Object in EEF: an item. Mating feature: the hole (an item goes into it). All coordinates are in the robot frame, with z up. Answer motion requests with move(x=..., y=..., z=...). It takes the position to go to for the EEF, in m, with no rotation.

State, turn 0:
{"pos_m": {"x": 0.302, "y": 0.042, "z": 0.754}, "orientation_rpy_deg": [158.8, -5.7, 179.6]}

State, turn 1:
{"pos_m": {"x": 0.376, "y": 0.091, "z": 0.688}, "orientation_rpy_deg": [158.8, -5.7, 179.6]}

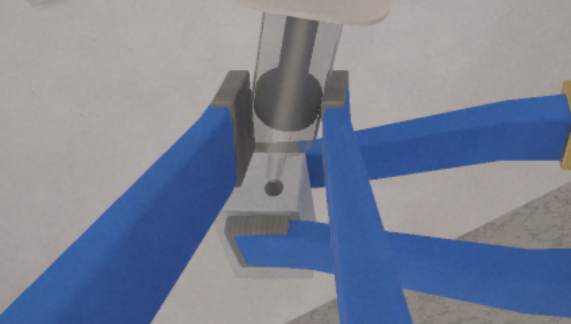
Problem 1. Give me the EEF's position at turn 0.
{"x": 0.302, "y": 0.042, "z": 0.754}
